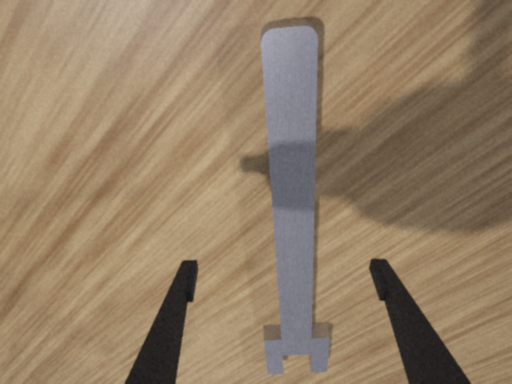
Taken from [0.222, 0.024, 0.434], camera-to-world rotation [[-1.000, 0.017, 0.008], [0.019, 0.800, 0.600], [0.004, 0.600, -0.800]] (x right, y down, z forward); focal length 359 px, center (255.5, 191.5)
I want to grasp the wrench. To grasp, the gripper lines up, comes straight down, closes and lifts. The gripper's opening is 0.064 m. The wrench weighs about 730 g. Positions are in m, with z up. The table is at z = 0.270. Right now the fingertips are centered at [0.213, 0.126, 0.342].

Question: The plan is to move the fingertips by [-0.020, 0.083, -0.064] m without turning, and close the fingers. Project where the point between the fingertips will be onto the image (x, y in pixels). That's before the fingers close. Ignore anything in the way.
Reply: [304, 274]

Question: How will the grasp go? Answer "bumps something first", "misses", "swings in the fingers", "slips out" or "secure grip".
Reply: secure grip

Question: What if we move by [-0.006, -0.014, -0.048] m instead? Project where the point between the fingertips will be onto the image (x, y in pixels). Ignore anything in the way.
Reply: [291, 163]

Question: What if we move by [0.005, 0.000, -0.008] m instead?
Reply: [270, 247]

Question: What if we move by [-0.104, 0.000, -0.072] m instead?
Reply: [471, 157]
